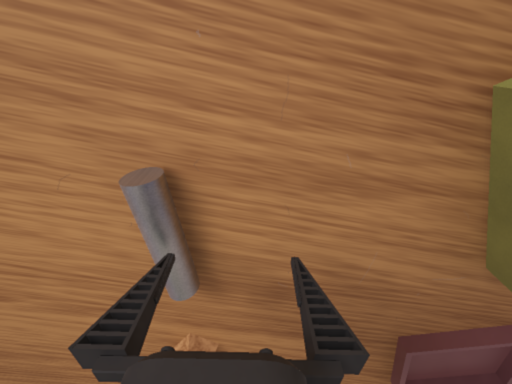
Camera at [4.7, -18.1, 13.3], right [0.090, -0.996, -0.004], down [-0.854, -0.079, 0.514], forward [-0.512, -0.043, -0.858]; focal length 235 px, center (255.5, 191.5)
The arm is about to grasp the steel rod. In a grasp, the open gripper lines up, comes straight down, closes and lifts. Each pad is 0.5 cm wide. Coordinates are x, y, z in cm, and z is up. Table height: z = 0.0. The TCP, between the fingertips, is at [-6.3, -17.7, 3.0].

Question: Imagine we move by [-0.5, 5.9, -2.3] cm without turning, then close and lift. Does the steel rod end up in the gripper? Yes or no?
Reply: Yes

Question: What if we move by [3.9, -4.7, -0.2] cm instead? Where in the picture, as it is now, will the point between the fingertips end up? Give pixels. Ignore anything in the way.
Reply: [322, 210]

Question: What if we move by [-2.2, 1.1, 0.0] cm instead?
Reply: [215, 279]
